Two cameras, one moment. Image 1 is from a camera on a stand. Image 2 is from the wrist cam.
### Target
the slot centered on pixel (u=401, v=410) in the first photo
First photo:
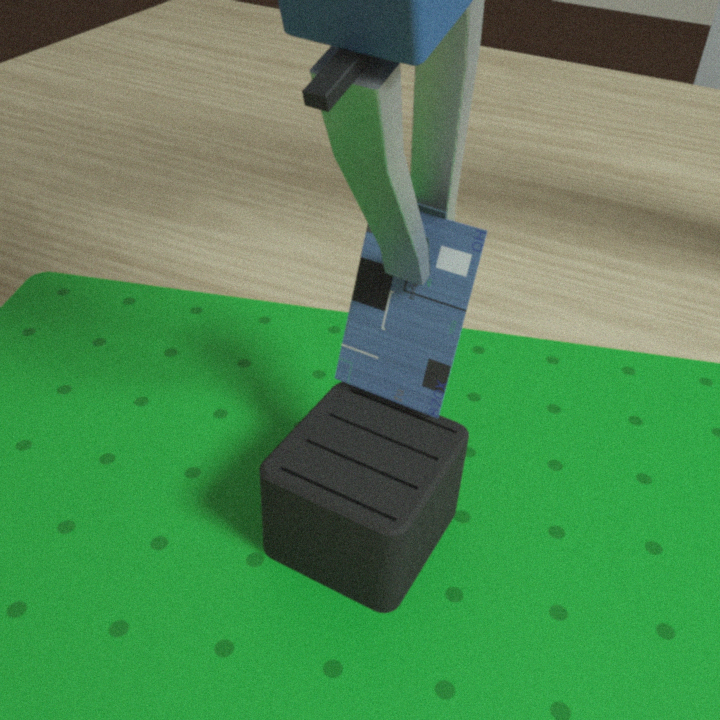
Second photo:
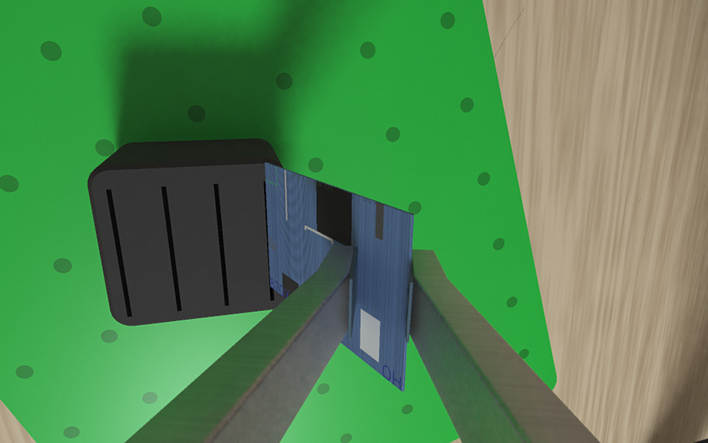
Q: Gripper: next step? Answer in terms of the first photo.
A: Tilt the grasped card's tail end 8° left and 20° towards the camera, pivoting on its leading end. Move the grasped card 8.2 mm right and 3.4 mm towards the camera. Then push it straight in.
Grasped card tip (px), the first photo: (384, 397)
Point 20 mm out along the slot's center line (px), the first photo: (405, 377)
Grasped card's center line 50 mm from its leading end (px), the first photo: (409, 294)
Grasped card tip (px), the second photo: (268, 226)
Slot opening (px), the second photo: (269, 243)
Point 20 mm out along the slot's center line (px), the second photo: (273, 261)
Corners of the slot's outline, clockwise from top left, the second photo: (263, 182), (268, 182), (274, 299), (270, 299)
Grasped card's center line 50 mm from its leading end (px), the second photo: (335, 266)
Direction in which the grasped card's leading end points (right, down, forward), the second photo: [-0.59, -0.25, 0.77]
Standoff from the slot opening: 3.8 mm
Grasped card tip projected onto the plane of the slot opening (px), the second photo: (267, 223)
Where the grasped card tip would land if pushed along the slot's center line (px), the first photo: (384, 404)
